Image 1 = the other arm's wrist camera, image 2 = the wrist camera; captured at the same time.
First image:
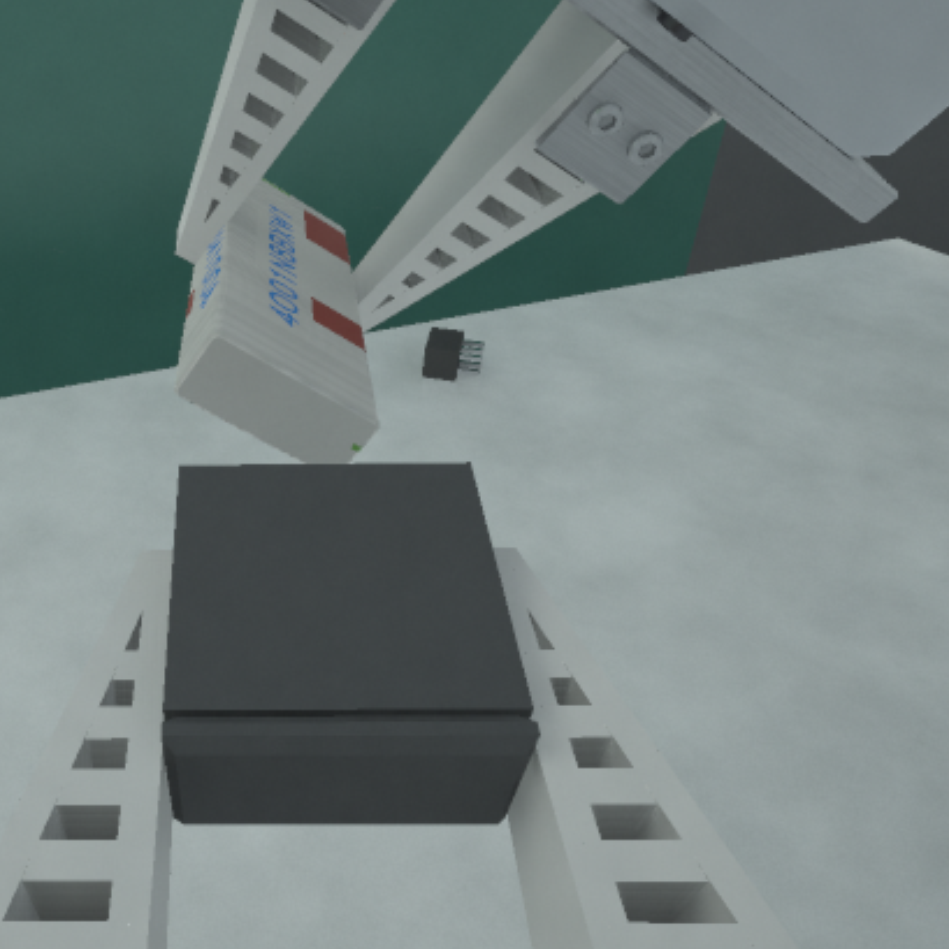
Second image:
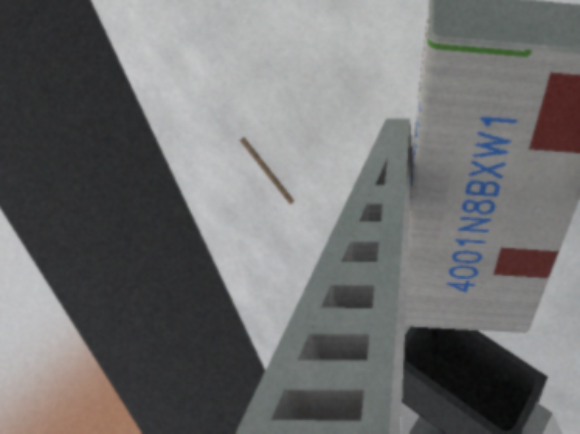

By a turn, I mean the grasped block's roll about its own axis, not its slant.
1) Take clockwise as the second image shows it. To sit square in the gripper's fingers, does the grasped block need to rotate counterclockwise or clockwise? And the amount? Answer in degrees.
0°
